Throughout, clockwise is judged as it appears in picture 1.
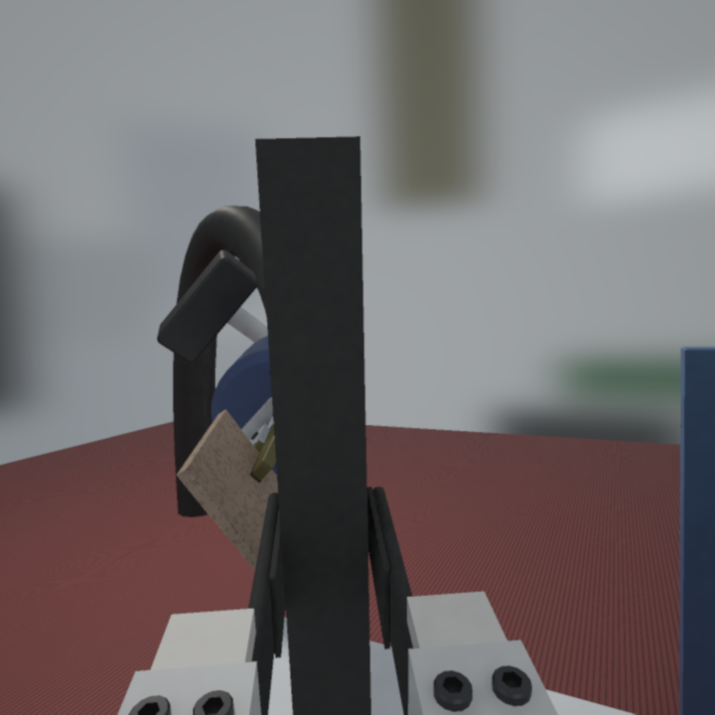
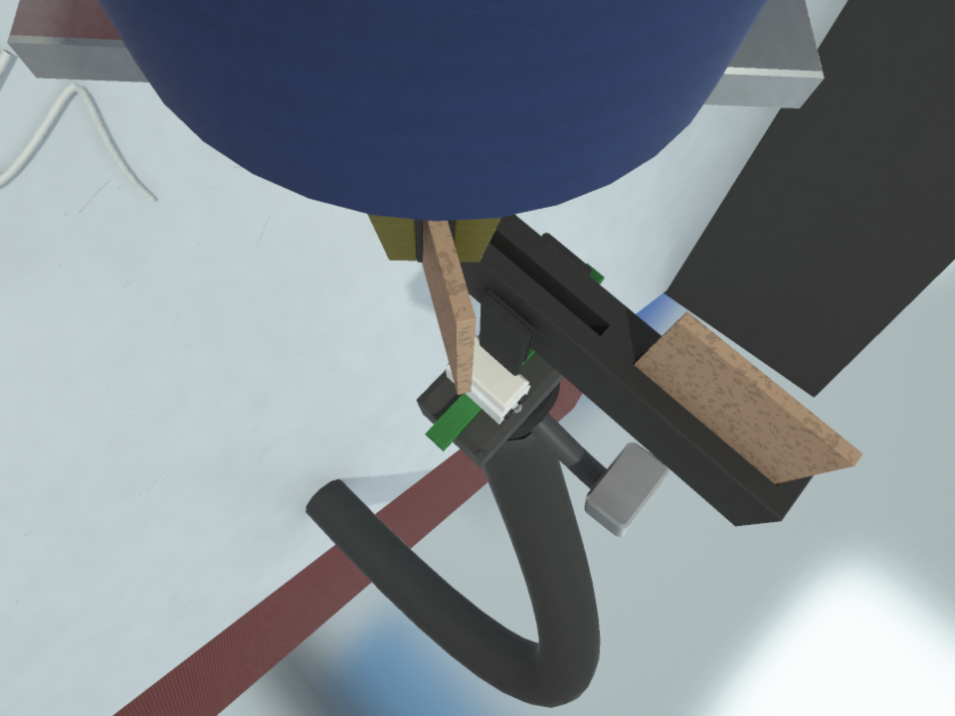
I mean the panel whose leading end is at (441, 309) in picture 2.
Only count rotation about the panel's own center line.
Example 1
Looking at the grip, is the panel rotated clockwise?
Yes
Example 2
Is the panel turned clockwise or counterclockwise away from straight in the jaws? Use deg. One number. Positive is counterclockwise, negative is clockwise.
-14
